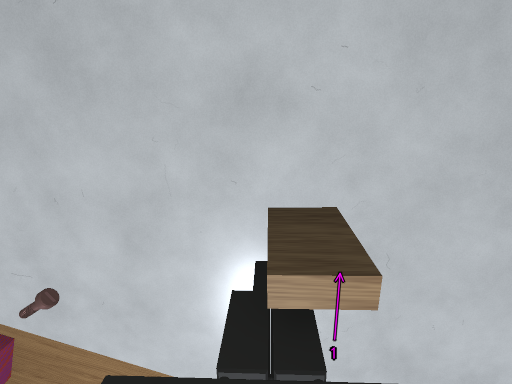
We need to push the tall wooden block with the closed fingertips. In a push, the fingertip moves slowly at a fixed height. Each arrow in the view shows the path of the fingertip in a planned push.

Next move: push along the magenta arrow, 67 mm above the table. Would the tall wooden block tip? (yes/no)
yes
